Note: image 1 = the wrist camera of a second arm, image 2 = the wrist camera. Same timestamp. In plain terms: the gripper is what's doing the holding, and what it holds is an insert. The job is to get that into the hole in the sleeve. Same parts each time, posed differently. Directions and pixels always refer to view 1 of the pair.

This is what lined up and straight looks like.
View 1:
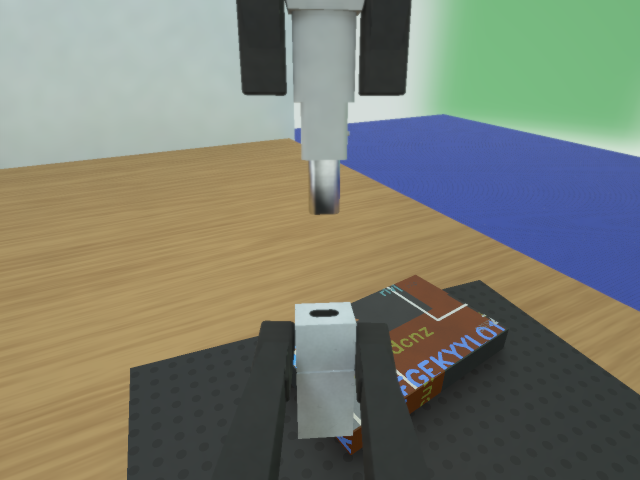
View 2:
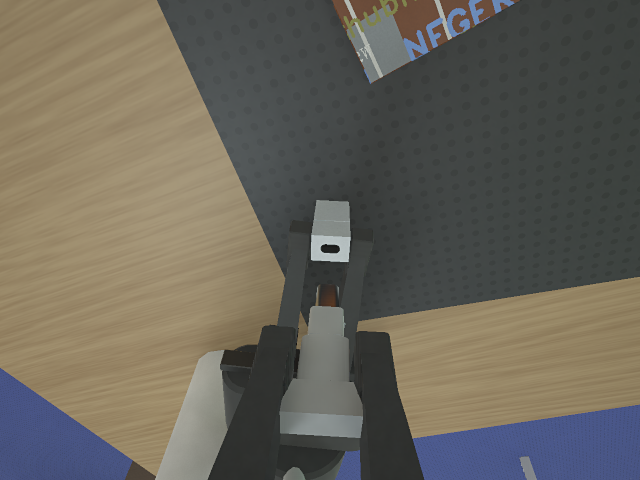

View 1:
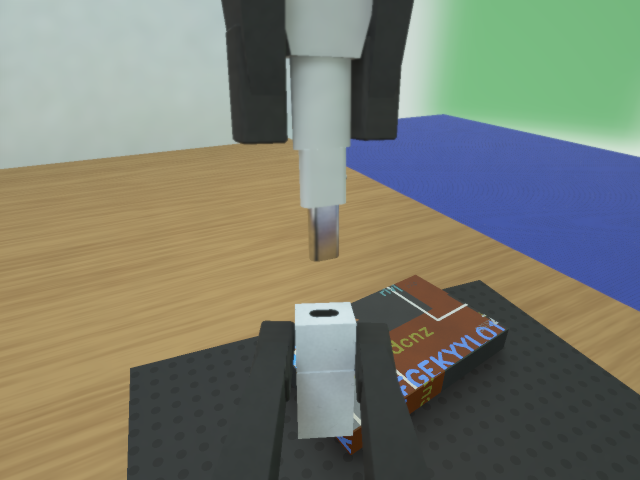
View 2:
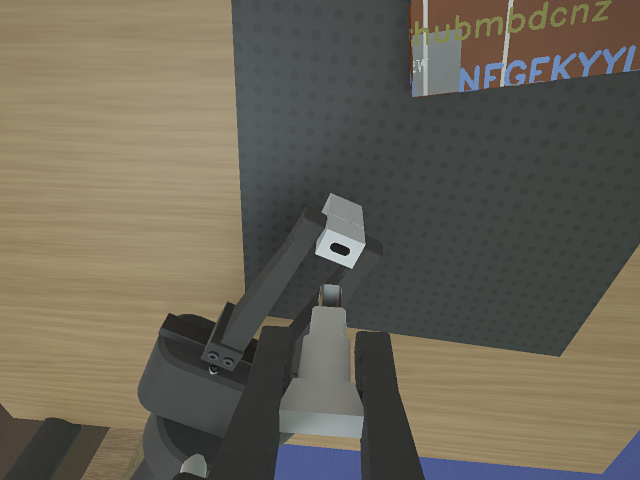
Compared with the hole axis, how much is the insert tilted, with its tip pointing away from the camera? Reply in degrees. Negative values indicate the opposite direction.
0

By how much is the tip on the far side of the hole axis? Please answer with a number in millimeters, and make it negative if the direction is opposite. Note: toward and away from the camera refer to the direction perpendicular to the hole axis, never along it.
-6.1
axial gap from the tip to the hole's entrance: 18.2 mm
